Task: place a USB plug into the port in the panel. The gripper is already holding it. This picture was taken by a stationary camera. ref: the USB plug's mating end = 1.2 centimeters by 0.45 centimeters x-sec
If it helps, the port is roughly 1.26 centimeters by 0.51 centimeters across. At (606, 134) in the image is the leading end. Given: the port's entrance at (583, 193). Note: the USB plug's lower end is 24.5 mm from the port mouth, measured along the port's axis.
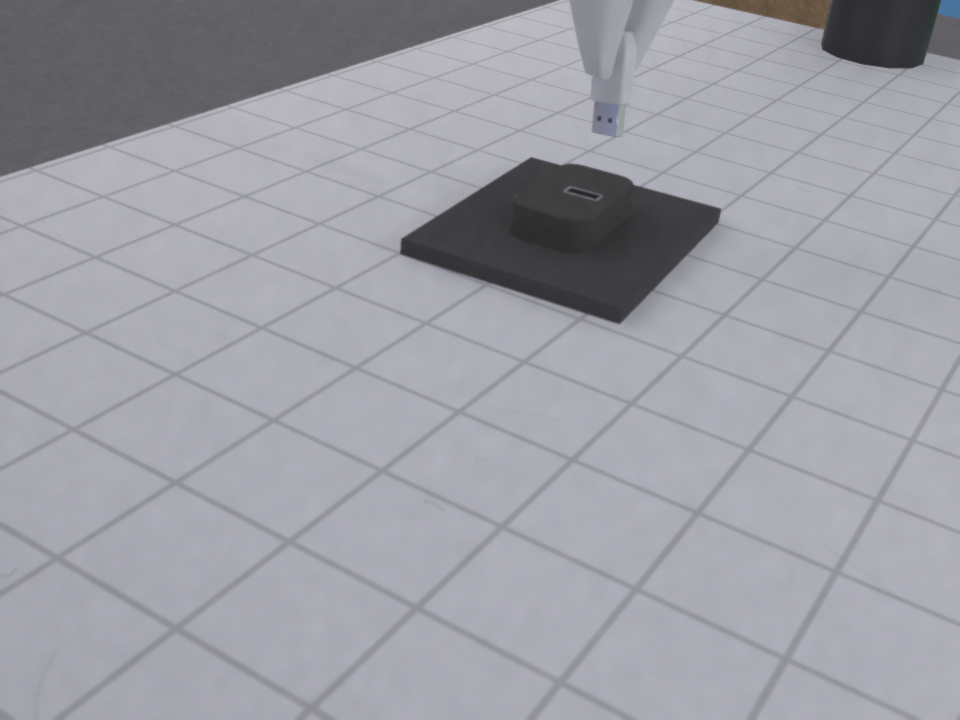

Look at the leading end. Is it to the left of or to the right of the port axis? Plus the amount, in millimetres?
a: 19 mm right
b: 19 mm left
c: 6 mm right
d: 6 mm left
c
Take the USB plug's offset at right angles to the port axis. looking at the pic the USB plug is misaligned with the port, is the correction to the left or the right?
to the left
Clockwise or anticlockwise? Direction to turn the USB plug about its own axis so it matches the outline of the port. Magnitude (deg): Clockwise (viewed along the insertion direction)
Anticlockwise, 18°
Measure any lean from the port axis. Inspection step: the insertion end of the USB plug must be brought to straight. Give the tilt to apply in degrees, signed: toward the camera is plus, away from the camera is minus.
-10°
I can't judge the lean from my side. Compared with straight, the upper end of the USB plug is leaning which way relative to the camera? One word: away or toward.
away
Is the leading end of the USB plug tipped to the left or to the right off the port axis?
Right
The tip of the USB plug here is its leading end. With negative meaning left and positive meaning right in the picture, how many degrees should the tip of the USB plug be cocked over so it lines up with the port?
-3°
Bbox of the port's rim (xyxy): [565, 187, 600, 199]
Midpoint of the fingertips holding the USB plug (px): (610, 73)
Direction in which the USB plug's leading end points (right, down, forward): [-0.06, 0.94, 0.34]
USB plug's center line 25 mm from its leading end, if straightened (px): (616, 69)
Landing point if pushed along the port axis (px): (597, 194)
